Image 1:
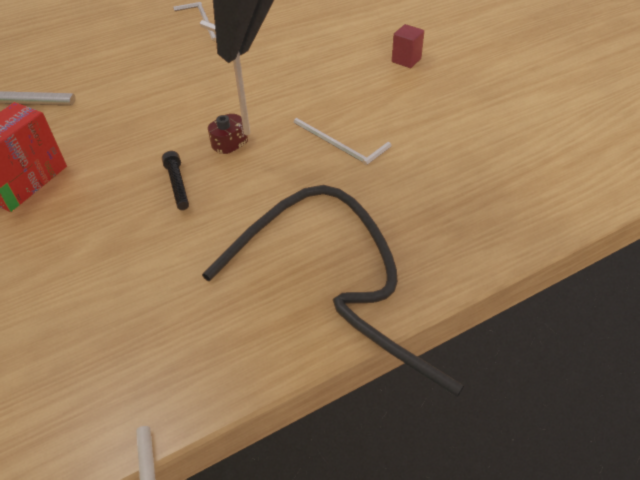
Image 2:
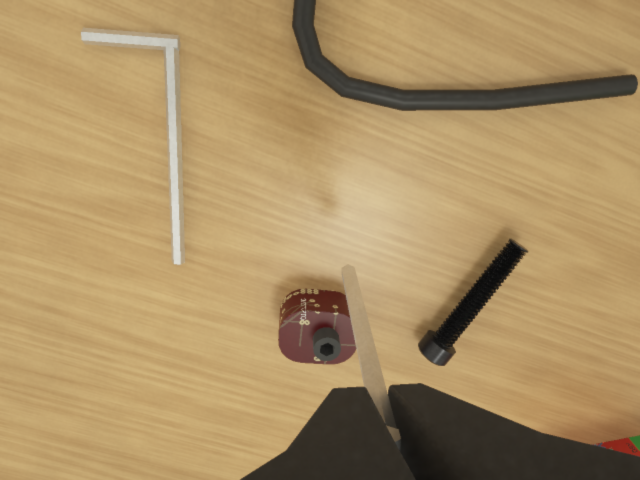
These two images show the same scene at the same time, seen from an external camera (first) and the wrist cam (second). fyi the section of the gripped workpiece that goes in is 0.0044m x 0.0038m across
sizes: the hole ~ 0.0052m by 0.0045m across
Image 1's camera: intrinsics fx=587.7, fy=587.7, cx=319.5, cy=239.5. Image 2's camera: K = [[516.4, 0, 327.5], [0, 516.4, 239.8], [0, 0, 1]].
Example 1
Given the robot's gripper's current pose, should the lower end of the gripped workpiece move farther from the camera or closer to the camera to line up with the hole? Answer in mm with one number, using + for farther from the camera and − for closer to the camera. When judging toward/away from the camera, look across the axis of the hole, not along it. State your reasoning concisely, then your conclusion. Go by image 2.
Image 2: tip at [348, 270], hole at [327, 349]
Image 1: tip at [247, 133], hole at [222, 118]
Let g be the gap along the axis, d the offset away from image 2's camera, and s the offset to the right in image 2
s ≈ 10.0 mm
In image 2 it looks -21.8 mm out along the axis: 0.56 g + 0.83 d - 0.04 s = -21.8
In image 1 it looks -11.8 mm out along the axis: 0.81 g + 0.4 d - 0.42 s = -11.8
Solving: g = 5.0 mm, d = -29.2 mm
Final answer: +29.2
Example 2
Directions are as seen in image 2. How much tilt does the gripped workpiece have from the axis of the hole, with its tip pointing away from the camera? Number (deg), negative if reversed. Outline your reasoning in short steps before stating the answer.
If it were straight, the gripped workpiece would be seen about 26° from end-on
It's seen about 26° from end-on
Its back end leans 26 - 26 = 0°
Final answer: 0
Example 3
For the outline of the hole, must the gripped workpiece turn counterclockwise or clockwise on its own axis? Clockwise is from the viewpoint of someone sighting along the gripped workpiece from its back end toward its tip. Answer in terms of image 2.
Clockwise
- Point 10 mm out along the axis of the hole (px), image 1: [220, 106]
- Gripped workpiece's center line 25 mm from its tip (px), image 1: [242, 101]
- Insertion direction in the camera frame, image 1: [0.02, 0.67, 0.74]
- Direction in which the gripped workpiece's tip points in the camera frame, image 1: [0.02, 0.67, 0.74]
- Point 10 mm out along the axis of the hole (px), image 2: [329, 368]
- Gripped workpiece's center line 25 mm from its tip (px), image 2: [357, 313]
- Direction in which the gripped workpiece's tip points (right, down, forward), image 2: [-0.06, -0.37, 0.93]
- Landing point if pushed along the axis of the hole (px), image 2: [346, 263]
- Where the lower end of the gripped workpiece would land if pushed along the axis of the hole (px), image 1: [248, 139]
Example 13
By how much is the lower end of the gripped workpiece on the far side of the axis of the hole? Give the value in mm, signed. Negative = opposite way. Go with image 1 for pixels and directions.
-26.9
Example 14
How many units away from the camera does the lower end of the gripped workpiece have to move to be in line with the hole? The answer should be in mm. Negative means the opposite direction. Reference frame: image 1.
+26.9
